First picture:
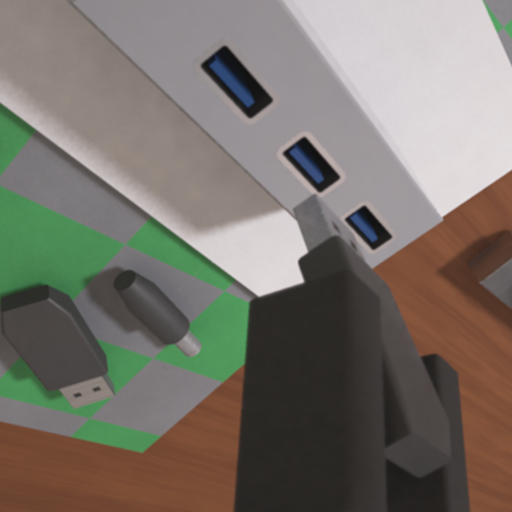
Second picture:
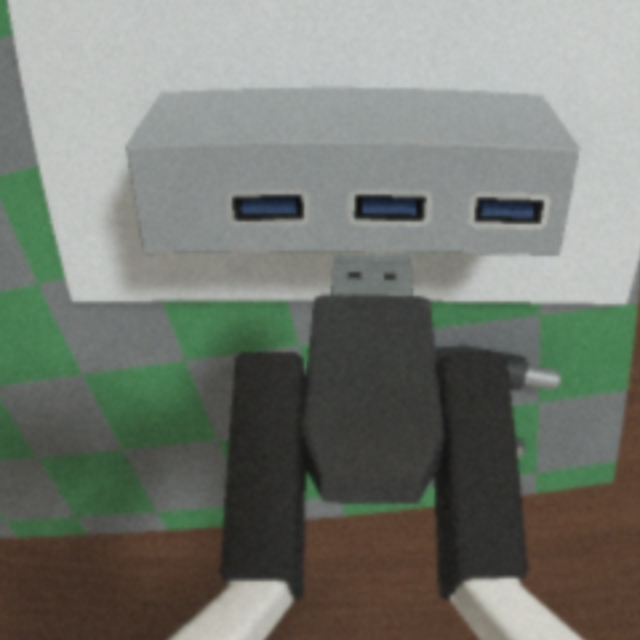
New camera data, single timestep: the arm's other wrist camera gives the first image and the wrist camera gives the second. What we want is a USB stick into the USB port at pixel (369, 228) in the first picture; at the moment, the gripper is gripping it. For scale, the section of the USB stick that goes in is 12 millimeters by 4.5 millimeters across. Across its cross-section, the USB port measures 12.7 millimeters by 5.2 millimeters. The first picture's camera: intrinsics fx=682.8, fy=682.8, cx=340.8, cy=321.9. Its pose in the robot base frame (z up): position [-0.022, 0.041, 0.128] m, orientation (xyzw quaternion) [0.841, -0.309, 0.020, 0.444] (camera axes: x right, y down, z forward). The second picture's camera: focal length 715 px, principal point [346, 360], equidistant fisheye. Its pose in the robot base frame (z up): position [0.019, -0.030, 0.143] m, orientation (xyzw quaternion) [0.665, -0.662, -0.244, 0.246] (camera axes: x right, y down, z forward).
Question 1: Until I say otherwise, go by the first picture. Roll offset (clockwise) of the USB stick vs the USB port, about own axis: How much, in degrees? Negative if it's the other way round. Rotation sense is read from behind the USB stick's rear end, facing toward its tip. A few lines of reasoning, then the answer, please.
Across its tip, its midline runs from [312, 228] to [335, 213]
Matched to the USB port, that would run from [312, 228] to [335, 213]
So it's rolled about 0°
Answer: 0
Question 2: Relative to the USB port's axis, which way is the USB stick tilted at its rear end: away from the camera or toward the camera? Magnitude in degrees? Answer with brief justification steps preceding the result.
If it were straight, the USB stick would be seen about 44° from end-on
It's seen about 43° from end-on
Its rear end leans 44 - 43 = 1° toward the camera, so its tip points away from the camera
Answer: toward, 1 degree
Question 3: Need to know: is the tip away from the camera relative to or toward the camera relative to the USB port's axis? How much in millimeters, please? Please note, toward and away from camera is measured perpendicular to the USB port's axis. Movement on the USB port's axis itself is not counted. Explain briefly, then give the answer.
The first picture: tip at [323, 221], USB port at [369, 228]
The second picture: tip at [371, 266], USB port at [509, 211]
Let g be the gap along the axis, d the offset away from the first picture's camera, and s the offset to the right in the first picture
s ≈ -6.7 mm
In the first picture it looks -4.4 mm out along the axis: 0.73 g + 0.69 d + 0.02 s = -4.4
In the second picture it looks -23.2 mm across the axis (right is positive): 0.78 d + 0.62 s = -23.2
Solving: g = 17.2 mm, d = -24.4 mm
Answer: toward, 24.4 mm
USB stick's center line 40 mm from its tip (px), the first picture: [406, 430]
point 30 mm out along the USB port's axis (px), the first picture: [425, 339]
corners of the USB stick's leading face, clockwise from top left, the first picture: [291, 208], [314, 191], [354, 233], [331, 248]
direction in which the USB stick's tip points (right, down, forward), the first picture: [-0.27, -0.74, 0.62]
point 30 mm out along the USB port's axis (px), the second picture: [547, 310]
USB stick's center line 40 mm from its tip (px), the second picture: [371, 464]
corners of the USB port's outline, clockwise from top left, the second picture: [476, 197], [545, 199], [540, 224], [473, 222]
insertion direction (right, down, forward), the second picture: [0.00, -0.65, 0.76]
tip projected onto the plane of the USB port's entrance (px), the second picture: [368, 214]
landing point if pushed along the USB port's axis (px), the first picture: [295, 157]
